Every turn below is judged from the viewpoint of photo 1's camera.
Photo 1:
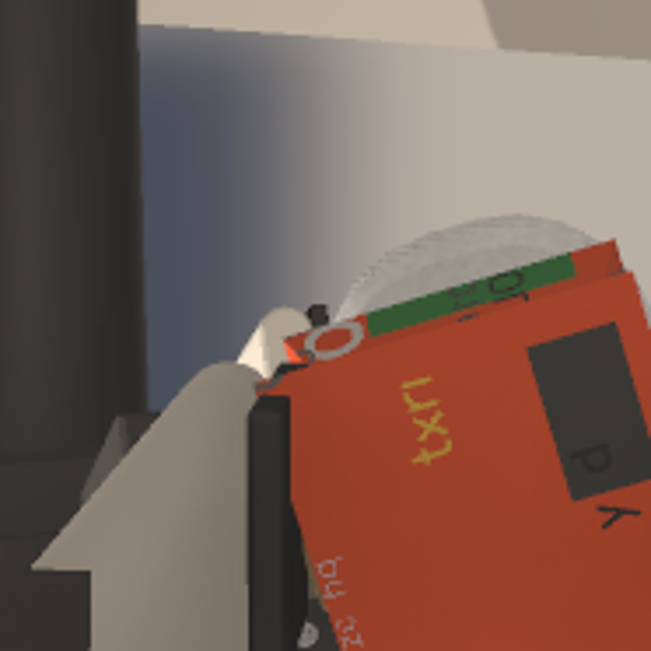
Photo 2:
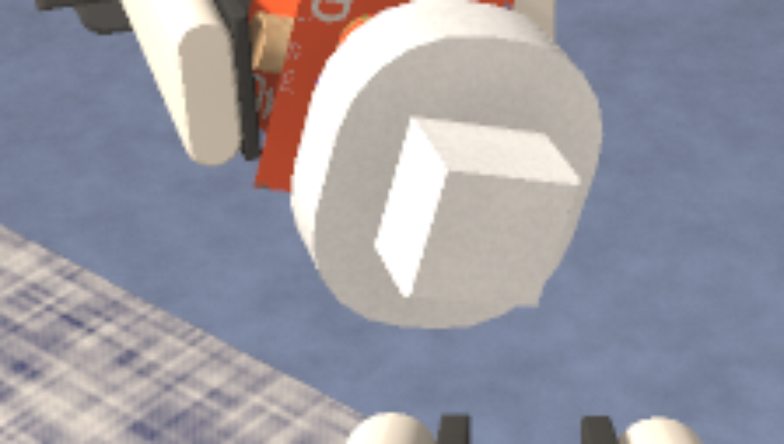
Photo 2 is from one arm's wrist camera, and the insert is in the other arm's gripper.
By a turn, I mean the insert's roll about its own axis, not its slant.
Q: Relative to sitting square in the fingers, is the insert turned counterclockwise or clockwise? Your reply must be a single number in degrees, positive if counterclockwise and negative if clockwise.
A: 17.8
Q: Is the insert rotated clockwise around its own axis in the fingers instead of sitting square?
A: no
